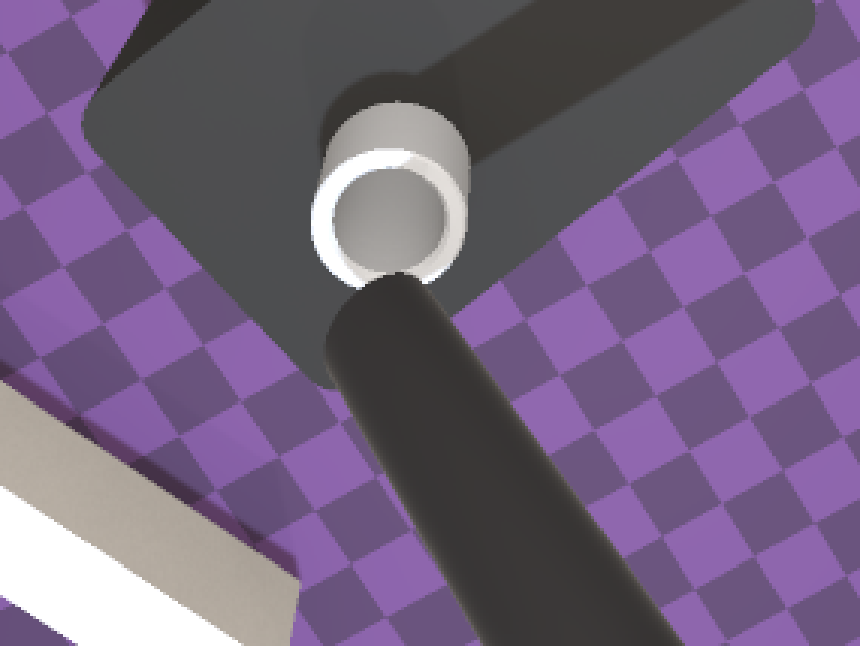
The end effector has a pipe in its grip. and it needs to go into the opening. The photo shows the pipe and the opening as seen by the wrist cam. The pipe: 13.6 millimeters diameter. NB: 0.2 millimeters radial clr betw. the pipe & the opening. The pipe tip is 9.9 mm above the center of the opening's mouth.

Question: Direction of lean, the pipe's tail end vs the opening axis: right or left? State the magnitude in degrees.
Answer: 31 deg right
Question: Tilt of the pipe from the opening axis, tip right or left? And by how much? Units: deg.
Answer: 31 deg left
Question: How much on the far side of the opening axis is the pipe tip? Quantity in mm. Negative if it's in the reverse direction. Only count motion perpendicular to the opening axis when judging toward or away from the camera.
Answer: 6.1
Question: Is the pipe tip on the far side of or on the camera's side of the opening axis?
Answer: far side
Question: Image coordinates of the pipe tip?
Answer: (378, 329)
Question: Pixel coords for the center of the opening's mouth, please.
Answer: (388, 223)
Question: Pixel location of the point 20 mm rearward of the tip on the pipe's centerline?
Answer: (461, 458)
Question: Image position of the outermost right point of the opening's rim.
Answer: (444, 230)
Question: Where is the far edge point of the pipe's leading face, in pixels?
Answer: (371, 383)
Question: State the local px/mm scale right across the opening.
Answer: 8.1
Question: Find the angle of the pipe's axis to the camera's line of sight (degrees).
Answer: 47
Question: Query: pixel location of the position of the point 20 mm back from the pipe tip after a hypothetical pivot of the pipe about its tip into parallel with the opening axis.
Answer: (356, 479)
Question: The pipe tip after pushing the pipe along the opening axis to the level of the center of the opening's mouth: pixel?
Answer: (387, 269)
